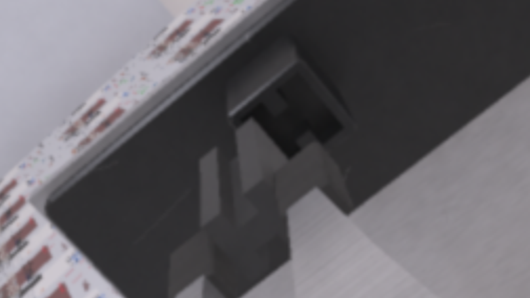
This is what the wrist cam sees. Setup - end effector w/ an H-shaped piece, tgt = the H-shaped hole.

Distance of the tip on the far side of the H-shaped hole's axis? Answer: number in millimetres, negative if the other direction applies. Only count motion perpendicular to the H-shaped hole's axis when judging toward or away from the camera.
6.2
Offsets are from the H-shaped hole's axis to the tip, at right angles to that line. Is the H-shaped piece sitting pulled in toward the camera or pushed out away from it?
Pushed out away from the camera, 6.2 mm.
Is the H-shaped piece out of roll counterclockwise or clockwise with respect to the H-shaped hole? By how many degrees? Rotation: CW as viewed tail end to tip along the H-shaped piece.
0°
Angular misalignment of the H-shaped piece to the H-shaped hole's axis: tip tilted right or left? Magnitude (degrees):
0°
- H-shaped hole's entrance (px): [292, 123]
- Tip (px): [247, 163]
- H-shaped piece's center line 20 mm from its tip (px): [251, 196]
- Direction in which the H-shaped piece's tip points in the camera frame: [0.00, -0.37, 0.93]
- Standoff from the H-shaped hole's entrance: 0.2 mm
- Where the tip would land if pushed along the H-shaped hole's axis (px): [247, 163]
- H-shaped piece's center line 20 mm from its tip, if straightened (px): [251, 196]
